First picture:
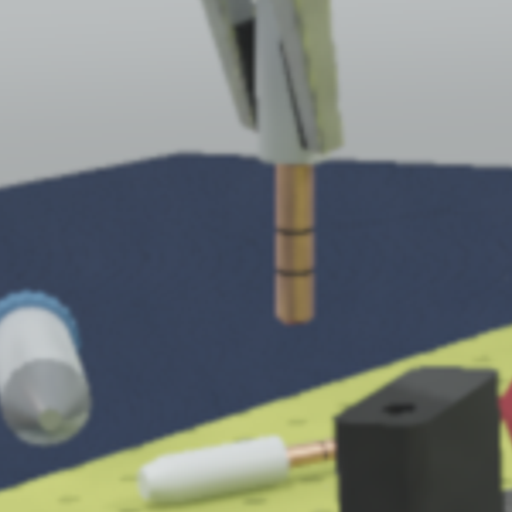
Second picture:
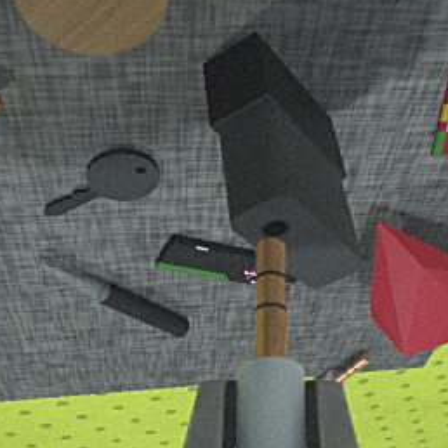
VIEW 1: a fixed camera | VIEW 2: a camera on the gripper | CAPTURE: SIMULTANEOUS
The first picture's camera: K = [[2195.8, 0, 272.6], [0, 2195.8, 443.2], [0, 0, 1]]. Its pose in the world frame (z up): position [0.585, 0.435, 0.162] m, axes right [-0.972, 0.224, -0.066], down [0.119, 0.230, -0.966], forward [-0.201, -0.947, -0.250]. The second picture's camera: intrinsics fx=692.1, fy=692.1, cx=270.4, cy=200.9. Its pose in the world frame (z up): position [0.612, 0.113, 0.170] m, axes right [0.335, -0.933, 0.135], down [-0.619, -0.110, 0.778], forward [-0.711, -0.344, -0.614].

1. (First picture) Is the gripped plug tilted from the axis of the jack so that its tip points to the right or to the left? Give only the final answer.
left
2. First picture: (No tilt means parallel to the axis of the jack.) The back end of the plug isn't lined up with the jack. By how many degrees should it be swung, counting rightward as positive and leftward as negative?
-3°
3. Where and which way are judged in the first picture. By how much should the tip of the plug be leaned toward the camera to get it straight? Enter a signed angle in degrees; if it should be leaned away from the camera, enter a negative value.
7°
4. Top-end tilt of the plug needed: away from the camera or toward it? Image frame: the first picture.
The top end needs tilting 7° away from the camera.
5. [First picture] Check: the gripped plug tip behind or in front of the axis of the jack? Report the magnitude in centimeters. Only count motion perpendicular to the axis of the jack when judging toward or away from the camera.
in front, 1.72 cm
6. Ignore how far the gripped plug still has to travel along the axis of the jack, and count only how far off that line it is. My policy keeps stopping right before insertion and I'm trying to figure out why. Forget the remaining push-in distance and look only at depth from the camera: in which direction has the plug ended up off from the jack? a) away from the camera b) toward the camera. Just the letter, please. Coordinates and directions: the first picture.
b
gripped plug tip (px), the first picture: (295, 320)
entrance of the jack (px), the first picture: (399, 408)
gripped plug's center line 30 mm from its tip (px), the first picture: (294, 155)
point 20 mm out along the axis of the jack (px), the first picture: (393, 303)
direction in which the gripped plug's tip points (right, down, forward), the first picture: [0.01, 0.93, 0.37]
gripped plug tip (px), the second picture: (270, 243)
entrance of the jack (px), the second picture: (275, 228)
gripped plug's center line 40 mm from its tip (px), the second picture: (270, 423)
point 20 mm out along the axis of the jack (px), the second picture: (286, 293)
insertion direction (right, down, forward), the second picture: [-0.13, -0.78, 0.61]
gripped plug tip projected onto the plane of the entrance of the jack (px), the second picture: (258, 169)
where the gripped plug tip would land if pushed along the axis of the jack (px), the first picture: (302, 436)
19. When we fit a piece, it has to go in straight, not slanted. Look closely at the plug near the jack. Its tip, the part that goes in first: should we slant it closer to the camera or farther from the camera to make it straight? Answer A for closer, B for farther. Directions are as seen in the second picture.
A
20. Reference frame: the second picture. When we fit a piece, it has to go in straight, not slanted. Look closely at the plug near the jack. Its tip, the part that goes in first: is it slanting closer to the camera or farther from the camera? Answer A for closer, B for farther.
B
